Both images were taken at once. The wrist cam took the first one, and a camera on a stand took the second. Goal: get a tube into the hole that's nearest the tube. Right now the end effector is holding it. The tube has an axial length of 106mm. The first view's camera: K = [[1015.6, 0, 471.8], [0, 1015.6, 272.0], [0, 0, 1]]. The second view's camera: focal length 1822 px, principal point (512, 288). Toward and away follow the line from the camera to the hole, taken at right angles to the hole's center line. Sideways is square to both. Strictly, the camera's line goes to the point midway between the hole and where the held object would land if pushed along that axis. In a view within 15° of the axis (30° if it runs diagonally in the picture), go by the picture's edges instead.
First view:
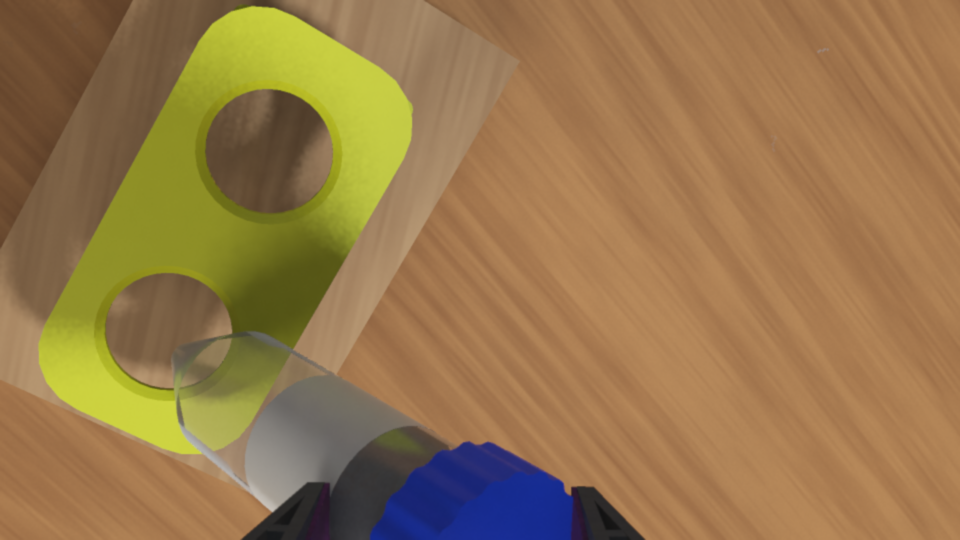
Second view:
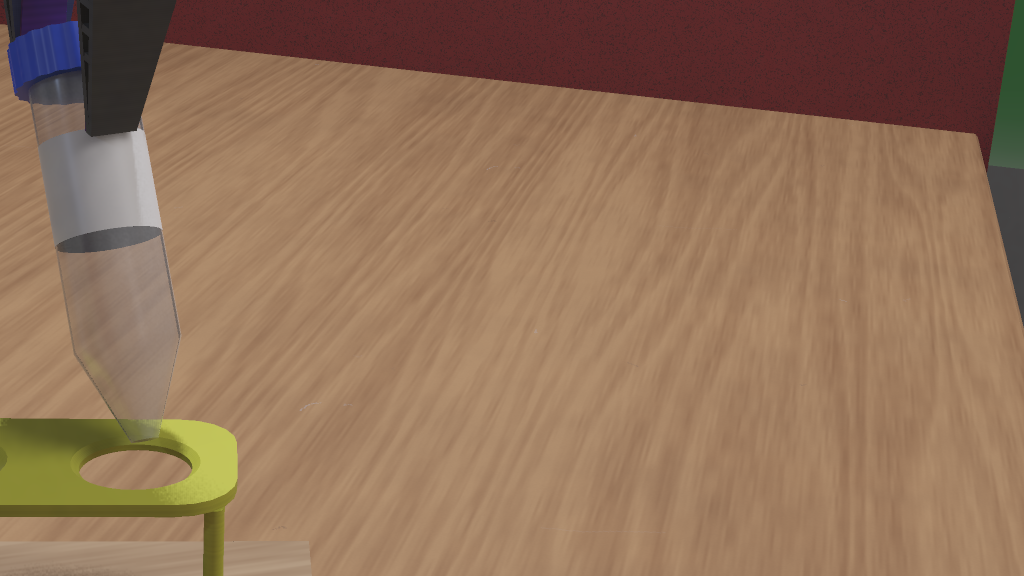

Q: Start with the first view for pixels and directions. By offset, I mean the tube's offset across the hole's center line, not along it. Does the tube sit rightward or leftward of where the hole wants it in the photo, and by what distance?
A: Rightward, 5 mm
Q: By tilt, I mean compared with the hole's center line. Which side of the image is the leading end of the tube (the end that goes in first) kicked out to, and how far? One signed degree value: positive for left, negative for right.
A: 30°
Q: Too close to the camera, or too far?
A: Too far.
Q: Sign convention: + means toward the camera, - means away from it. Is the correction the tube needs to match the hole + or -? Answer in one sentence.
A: The correction is +.
